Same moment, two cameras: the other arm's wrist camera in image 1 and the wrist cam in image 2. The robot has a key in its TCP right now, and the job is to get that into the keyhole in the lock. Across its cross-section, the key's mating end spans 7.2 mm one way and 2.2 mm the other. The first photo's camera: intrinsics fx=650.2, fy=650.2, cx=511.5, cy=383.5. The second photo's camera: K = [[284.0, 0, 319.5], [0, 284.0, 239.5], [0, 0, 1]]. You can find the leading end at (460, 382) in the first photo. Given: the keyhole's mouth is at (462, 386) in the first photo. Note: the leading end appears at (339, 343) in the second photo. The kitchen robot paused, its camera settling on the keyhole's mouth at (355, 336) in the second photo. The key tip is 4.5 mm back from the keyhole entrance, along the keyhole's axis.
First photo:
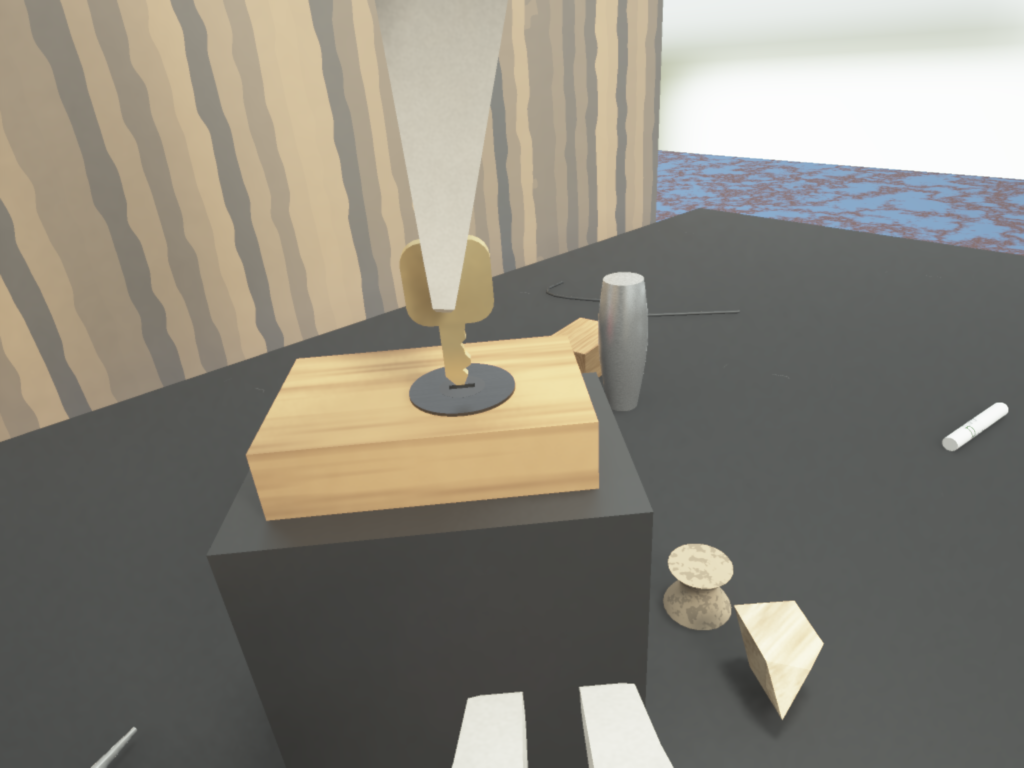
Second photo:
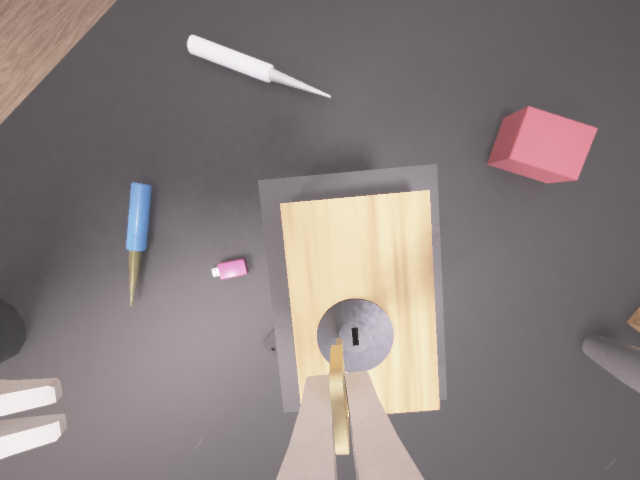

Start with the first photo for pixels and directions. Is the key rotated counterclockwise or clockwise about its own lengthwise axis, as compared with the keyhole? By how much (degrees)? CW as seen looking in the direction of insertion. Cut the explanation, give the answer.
0°
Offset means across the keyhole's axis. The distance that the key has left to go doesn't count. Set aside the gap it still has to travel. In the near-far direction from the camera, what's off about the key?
It's too near the camera.
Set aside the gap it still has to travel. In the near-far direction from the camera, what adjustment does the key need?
Move it farther from the camera.
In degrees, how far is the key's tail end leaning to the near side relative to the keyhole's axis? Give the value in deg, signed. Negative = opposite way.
4
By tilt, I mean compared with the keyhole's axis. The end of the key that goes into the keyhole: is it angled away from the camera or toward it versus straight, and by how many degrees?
Away from the camera, 4°
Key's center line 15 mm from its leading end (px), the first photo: (454, 334)
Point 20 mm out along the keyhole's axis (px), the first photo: (454, 321)
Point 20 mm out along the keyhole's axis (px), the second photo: (362, 364)
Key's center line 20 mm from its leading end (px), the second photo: (339, 374)
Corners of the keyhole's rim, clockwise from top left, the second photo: (351, 327), (357, 327), (359, 345), (352, 345)
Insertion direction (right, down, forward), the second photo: [0.00, -0.11, 0.99]
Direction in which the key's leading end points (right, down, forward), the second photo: [0.07, -0.12, 0.99]
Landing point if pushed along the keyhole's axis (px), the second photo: (339, 337)
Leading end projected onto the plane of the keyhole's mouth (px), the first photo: (462, 397)
